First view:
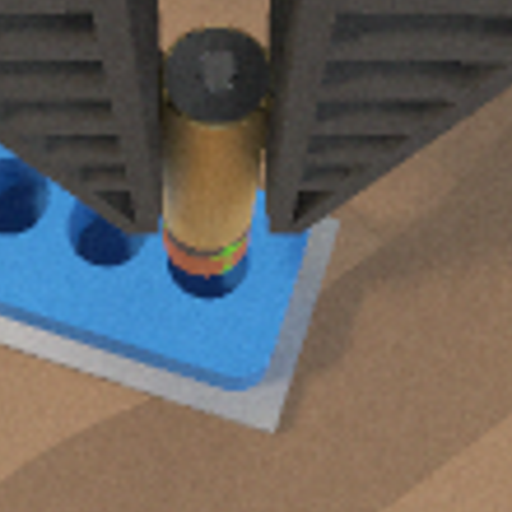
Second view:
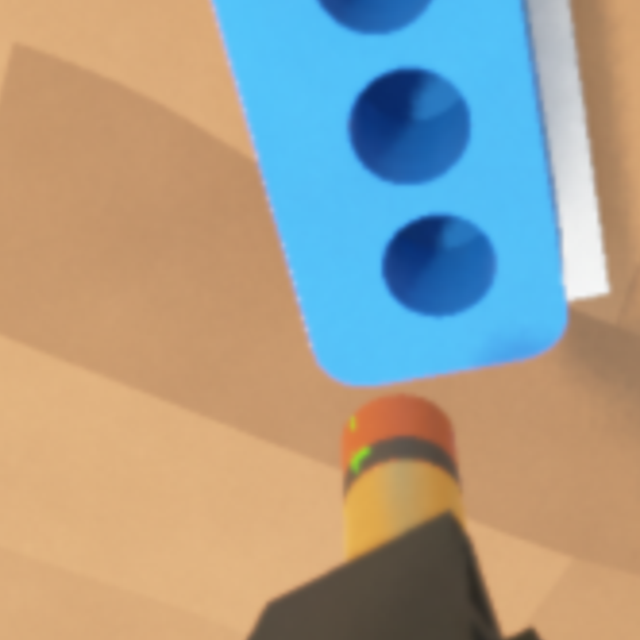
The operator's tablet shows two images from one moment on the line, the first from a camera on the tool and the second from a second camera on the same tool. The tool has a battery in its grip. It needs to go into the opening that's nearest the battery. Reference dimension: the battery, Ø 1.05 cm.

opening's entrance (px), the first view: (208, 258)
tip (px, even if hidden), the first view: (205, 235)
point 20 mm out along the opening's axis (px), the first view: (207, 223)
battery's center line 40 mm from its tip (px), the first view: (215, 93)
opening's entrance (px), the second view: (439, 266)
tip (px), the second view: (397, 439)
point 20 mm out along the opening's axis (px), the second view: (434, 376)
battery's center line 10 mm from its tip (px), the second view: (403, 505)
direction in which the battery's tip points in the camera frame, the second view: [0.01, -0.71, 0.71]
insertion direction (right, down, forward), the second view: [0.10, -0.72, 0.69]
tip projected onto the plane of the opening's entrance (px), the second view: (407, 281)
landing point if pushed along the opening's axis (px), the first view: (206, 283)
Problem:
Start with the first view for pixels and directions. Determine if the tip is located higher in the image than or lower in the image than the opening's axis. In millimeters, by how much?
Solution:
lower, 3.6 mm
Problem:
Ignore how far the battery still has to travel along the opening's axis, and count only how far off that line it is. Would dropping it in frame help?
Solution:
No
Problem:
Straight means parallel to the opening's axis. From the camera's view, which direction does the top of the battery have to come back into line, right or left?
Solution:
Left
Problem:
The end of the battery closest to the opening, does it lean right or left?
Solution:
It leans left.
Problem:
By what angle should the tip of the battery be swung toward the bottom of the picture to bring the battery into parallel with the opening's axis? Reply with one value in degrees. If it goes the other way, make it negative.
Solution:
-5
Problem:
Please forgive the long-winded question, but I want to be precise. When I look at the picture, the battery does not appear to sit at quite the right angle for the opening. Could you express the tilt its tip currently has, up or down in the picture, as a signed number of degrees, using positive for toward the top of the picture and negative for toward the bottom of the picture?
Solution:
-5°
